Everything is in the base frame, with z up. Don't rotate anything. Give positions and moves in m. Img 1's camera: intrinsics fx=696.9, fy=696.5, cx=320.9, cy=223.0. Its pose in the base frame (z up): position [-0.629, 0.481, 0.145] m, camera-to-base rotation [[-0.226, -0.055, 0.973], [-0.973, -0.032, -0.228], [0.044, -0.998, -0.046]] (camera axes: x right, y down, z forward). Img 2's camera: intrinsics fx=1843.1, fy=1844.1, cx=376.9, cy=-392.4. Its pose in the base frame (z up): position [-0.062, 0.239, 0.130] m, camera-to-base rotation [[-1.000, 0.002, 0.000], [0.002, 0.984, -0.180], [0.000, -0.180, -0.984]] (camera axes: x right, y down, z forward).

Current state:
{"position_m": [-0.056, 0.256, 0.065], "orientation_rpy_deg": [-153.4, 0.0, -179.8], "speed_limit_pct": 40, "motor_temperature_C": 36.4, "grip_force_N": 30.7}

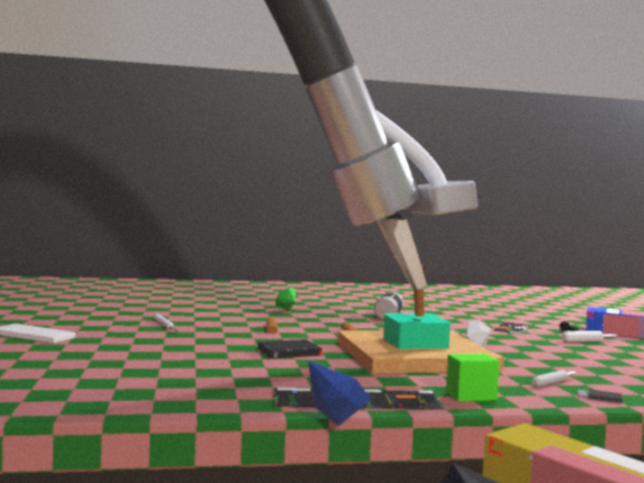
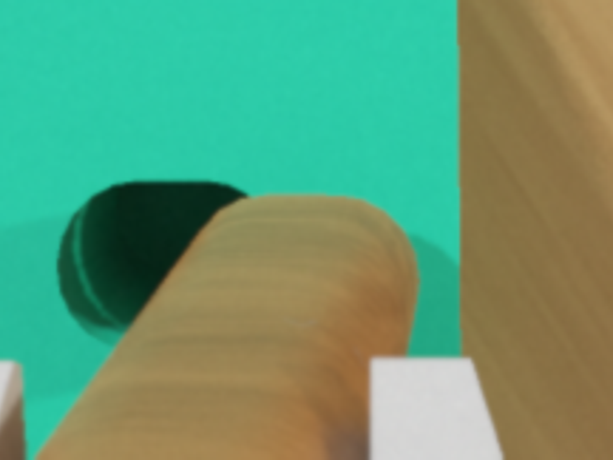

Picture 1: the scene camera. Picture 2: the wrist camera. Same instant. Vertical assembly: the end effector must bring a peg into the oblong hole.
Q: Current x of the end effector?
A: -0.056 m
